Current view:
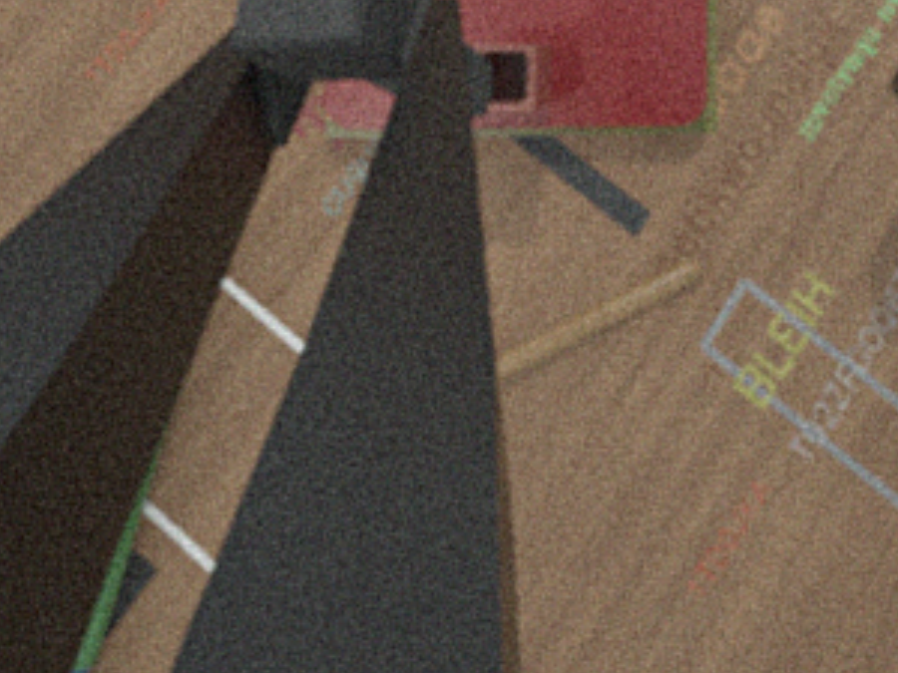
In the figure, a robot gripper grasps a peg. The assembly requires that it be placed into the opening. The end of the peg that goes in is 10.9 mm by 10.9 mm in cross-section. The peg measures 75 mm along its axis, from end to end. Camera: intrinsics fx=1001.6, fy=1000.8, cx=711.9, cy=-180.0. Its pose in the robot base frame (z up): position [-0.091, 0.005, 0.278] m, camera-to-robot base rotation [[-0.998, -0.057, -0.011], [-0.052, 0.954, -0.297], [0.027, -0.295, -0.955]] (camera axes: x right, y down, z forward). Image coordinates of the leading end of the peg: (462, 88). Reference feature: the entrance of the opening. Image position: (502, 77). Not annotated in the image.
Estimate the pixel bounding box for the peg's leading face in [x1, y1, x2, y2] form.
[434, 61, 489, 116]
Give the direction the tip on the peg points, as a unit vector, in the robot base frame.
[-0.06, 0.12, -0.99]
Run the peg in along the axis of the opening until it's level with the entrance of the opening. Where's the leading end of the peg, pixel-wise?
(503, 80)
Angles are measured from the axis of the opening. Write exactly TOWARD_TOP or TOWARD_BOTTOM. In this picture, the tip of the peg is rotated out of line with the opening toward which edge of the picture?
TOWARD_BOTTOM
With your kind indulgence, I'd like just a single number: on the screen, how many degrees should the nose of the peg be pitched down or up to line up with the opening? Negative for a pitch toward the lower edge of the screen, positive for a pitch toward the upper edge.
+11°
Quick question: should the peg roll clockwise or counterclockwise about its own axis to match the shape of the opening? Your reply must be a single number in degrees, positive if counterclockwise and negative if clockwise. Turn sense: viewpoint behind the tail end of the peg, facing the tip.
-1
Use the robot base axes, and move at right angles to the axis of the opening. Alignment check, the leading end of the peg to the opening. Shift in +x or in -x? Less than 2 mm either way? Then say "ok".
ok
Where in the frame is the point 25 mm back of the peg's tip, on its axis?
(423, 62)
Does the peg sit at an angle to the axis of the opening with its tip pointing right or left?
Right
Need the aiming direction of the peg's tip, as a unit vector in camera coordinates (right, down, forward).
[0.03, 0.41, 0.91]
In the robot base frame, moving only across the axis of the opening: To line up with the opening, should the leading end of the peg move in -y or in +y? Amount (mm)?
0.8 mm -y
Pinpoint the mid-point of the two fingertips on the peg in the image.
(369, 31)
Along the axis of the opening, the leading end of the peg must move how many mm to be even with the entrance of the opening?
Can't tell exactly when looking along the axis: probably 37 to 63 mm. A look from the side would help.
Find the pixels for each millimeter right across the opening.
4.4
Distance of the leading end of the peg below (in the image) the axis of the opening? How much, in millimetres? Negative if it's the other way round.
0.8
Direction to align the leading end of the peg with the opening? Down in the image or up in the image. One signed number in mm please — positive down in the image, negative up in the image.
-0.8
